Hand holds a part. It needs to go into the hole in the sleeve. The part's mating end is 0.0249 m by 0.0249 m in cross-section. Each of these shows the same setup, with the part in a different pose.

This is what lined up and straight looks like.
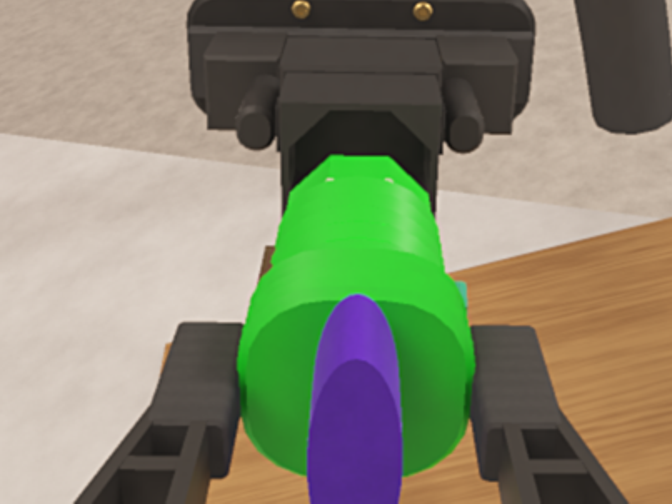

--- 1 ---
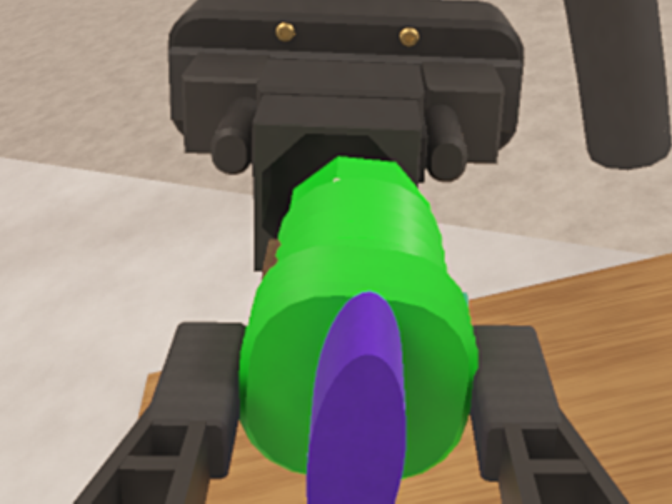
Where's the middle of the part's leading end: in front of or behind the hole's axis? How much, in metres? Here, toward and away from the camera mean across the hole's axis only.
0.0015 m in front

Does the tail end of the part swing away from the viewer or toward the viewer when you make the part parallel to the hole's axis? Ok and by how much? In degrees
1° toward
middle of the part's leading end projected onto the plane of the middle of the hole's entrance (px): (359, 197)
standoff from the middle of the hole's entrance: 0.0092 m
